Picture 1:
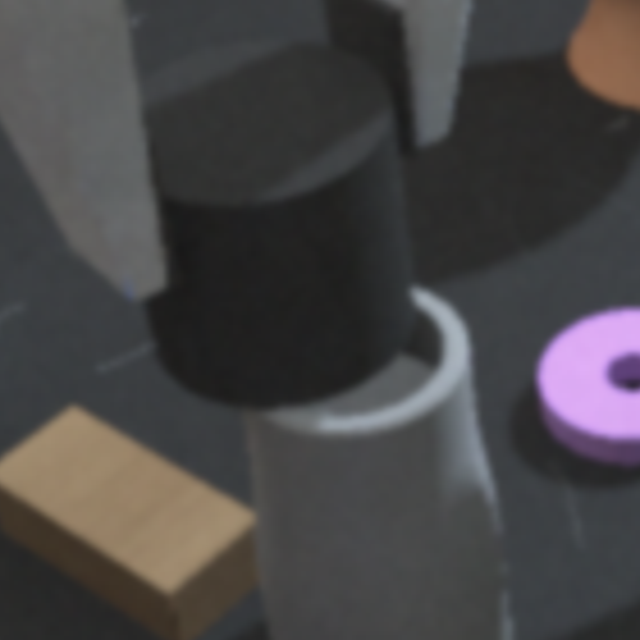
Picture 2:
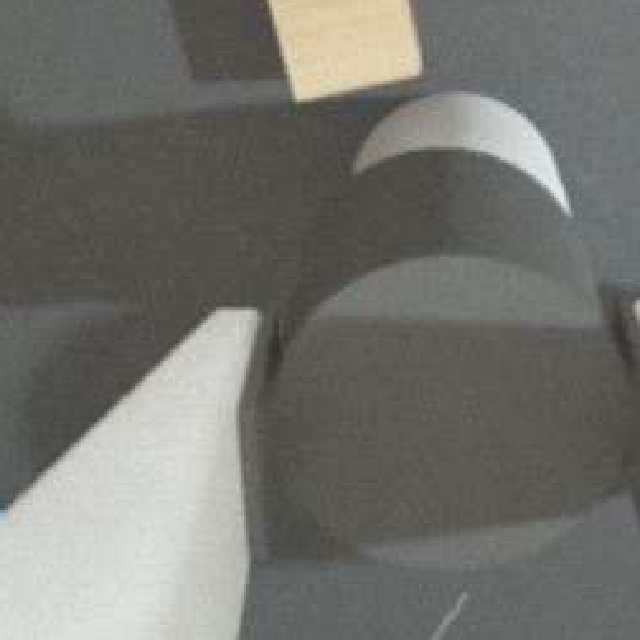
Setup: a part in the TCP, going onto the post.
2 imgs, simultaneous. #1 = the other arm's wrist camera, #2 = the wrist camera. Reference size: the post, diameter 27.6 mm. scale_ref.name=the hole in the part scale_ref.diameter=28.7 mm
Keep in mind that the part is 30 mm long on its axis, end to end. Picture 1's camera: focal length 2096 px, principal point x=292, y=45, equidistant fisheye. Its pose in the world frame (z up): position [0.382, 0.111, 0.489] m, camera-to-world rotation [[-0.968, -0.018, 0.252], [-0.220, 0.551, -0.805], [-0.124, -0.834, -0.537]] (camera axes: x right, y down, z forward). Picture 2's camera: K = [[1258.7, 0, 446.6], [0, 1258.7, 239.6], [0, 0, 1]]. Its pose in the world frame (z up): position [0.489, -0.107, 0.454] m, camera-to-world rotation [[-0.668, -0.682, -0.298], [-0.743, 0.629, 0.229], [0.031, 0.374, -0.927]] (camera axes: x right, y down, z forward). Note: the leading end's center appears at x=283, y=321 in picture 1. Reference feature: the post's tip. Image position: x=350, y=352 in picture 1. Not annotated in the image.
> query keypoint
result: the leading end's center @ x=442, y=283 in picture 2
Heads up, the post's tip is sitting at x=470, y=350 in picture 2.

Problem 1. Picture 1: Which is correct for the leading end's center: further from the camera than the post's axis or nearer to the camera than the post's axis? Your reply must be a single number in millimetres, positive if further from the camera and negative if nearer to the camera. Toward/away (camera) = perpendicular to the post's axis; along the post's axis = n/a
+6

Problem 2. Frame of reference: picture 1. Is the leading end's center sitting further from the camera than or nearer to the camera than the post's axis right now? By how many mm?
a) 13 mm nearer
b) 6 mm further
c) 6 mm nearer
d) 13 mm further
b

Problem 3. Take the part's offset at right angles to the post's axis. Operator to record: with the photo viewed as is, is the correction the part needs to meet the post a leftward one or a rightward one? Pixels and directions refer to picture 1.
Rightward
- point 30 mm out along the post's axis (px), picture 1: x=321, y=146
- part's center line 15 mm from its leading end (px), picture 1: x=267, y=223
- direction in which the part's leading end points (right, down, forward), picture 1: [0.12, 0.83, 0.54]
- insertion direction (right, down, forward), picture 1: [0.12, 0.83, 0.54]
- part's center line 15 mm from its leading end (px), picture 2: x=446, y=344
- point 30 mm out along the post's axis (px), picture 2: x=486, y=499
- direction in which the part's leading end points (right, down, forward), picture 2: [-0.03, -0.37, 0.93]
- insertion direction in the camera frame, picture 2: [-0.03, -0.37, 0.93]
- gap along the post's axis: 1 mm
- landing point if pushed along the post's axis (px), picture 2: x=441, y=279
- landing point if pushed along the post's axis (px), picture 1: x=285, y=328

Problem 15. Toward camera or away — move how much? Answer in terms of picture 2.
9 mm away from the camera.

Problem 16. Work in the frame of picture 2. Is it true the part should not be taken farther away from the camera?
No
